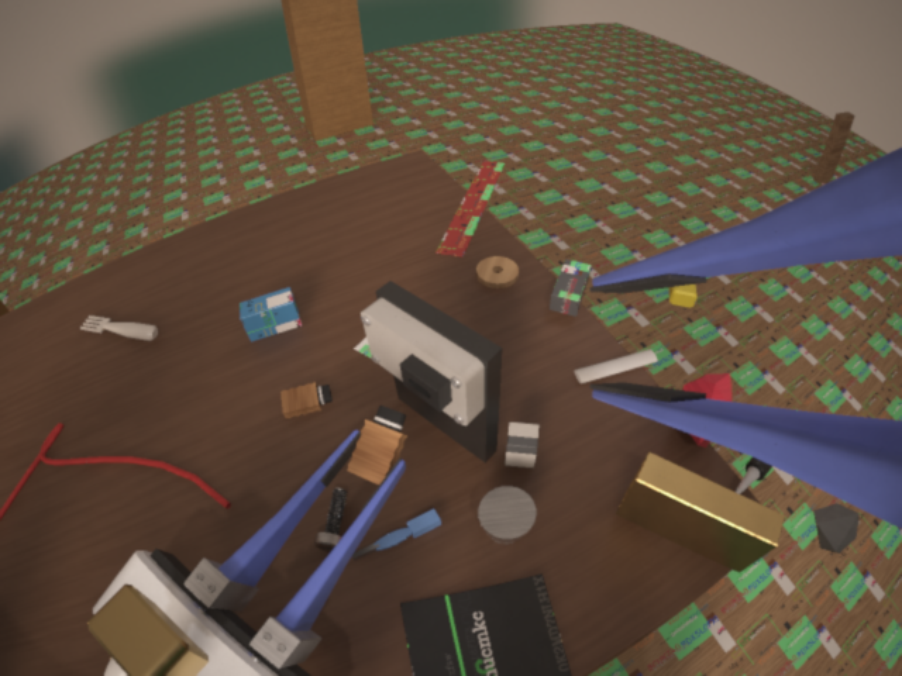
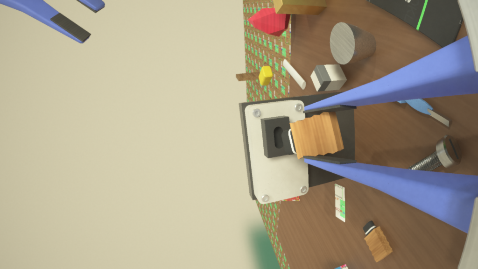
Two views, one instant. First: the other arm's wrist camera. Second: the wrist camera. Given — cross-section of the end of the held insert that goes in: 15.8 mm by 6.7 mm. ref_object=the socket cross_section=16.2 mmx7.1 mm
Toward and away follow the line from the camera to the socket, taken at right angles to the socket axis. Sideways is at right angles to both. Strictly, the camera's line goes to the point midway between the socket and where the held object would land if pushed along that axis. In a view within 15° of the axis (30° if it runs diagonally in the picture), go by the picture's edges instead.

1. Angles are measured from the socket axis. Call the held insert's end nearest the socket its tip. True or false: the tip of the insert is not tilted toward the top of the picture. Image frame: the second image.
True
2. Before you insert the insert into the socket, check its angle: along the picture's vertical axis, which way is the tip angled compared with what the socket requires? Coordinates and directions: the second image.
Down
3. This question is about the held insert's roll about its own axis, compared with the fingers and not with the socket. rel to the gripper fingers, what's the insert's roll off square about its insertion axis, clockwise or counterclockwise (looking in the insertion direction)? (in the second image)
counterclockwise
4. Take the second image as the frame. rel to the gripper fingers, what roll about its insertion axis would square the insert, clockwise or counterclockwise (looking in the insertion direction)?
clockwise
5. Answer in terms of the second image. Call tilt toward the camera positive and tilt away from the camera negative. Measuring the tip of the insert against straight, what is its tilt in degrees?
+14°
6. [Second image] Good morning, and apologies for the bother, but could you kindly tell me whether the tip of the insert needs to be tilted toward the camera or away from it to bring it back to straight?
Away
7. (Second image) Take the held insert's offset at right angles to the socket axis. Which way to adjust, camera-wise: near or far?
Far.
